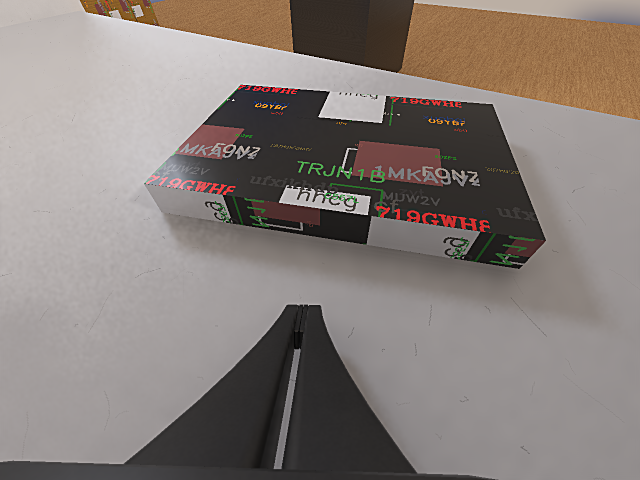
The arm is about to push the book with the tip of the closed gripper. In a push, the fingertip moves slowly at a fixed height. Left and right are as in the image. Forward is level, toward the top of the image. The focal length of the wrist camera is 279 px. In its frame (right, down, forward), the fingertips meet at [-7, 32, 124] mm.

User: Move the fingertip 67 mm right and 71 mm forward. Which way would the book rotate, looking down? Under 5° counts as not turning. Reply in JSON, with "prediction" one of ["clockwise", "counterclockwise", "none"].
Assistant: {"prediction": "counterclockwise"}

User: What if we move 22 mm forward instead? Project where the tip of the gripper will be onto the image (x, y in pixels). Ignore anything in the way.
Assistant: [305, 271]
